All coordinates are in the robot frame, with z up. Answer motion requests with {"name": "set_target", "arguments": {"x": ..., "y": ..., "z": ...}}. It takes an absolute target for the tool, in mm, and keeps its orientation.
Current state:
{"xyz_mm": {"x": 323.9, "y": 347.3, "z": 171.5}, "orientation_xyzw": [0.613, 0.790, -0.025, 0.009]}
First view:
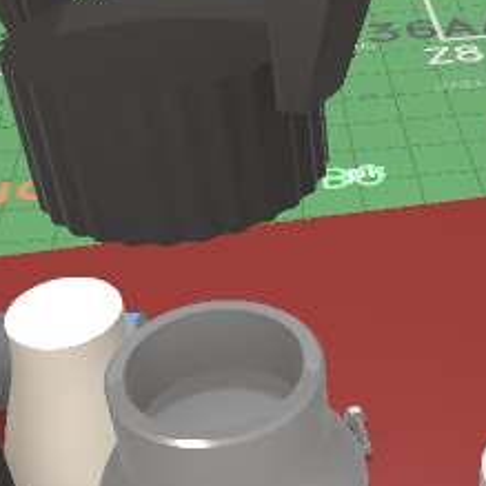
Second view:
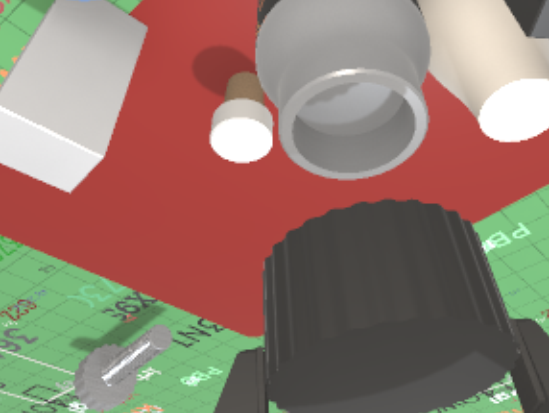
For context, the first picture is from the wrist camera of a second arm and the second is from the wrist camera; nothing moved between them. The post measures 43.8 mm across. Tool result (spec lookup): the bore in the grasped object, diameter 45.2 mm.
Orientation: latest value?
[0.613, 0.790, -0.025, 0.009]
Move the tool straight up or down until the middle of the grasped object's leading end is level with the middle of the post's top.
{"name": "set_target", "arguments": {"x": 323.9, "y": 347.3, "z": 126.9}}
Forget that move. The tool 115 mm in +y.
{"name": "set_target", "arguments": {"x": 323.9, "y": 462.3, "z": 171.5}}
